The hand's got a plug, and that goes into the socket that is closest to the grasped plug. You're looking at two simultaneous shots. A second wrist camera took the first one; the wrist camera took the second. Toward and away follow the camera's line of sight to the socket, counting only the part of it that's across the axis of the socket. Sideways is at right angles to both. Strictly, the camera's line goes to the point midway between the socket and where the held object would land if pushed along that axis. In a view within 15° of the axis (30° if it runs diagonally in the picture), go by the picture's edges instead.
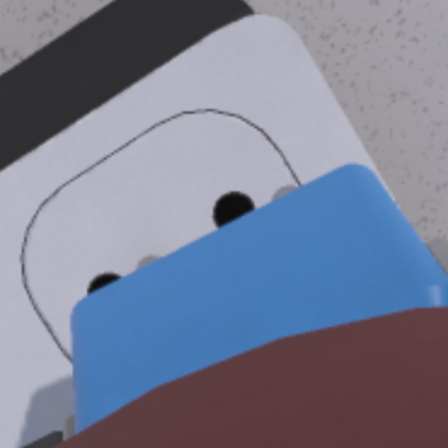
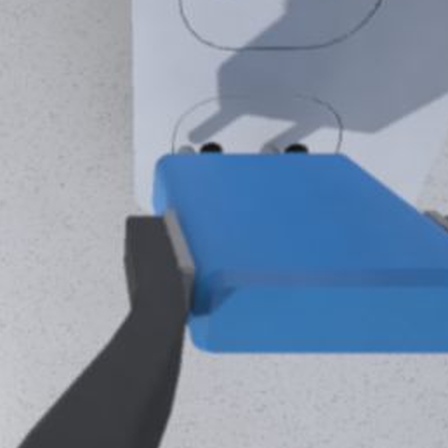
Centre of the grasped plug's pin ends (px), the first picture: (219, 235)
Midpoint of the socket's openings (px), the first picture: (171, 254)
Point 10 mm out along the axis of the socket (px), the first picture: (180, 261)
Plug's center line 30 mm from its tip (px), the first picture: (250, 328)
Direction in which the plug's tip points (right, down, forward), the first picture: [0.00, -0.44, 0.90]
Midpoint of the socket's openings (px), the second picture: (252, 152)
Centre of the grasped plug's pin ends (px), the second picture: (226, 152)
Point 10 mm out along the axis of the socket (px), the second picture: (259, 178)
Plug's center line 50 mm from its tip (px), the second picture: (328, 293)
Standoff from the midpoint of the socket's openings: 2 mm
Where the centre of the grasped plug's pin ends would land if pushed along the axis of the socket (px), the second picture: (225, 148)
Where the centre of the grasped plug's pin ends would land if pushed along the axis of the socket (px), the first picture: (217, 234)
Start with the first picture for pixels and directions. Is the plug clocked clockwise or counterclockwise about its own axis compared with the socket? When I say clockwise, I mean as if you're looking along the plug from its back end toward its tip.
Clockwise
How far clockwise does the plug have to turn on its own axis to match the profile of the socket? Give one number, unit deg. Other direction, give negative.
-4
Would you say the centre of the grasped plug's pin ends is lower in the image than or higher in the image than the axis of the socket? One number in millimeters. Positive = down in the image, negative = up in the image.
-3
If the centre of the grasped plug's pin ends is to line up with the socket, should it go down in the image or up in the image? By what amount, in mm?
Down, 3 mm
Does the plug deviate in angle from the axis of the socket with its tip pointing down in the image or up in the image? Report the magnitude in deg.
Up, 15°
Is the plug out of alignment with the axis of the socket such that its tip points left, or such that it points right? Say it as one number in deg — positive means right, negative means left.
1
